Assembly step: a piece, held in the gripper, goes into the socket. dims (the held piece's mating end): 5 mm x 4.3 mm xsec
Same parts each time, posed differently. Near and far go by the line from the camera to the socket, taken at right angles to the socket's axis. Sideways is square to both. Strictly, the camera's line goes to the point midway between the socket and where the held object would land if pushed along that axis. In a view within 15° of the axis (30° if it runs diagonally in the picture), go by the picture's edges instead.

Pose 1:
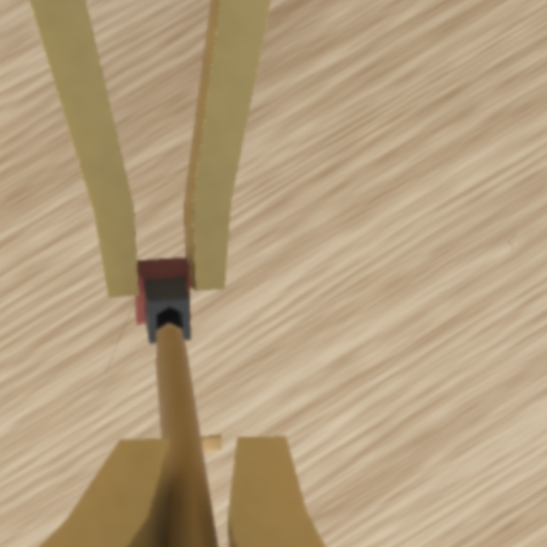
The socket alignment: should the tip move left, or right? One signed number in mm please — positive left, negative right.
-0.8
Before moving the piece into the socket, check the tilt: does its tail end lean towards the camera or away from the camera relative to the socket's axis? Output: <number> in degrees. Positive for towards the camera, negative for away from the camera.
1
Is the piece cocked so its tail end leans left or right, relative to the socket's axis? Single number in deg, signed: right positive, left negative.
-2
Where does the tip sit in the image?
(169, 336)
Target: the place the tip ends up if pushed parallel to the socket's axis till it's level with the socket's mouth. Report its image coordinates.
(162, 307)
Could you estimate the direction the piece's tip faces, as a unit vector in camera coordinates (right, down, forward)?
[-0.21, -0.18, 0.96]

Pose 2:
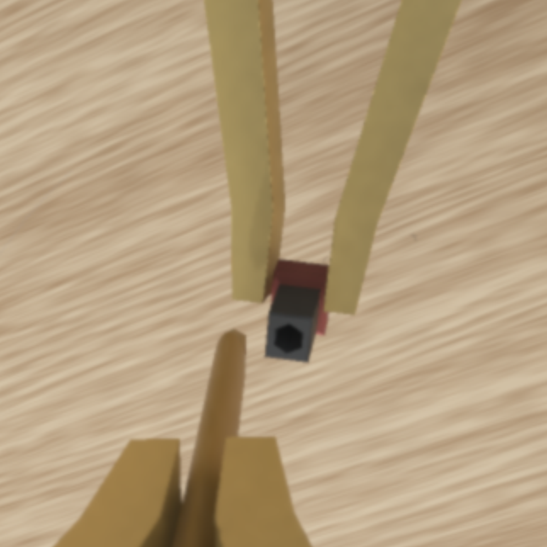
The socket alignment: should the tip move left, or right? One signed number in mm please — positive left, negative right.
-8.5
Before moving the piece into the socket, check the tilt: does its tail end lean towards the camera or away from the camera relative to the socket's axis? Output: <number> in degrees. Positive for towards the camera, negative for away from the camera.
8
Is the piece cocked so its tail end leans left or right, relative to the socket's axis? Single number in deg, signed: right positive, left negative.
5
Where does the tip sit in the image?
(233, 341)
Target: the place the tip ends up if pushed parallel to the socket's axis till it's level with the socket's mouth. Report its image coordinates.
(235, 339)
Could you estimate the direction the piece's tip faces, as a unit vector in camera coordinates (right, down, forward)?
[-0.05, -0.16, 0.99]

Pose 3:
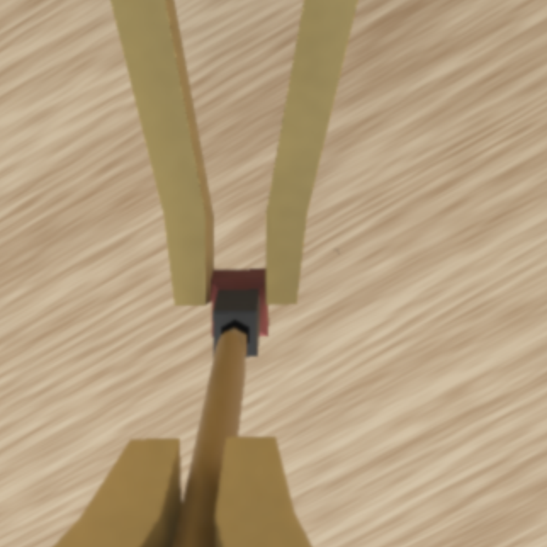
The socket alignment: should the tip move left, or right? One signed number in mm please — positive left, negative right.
0.0
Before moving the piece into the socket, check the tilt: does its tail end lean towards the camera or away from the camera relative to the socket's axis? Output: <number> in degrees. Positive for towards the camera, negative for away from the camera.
0
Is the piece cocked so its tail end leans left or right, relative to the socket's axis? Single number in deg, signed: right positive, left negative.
0
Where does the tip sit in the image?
(233, 341)
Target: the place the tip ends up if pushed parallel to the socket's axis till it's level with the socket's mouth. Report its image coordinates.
(235, 334)
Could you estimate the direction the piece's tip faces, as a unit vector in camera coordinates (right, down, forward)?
[-0.05, -0.16, 0.99]
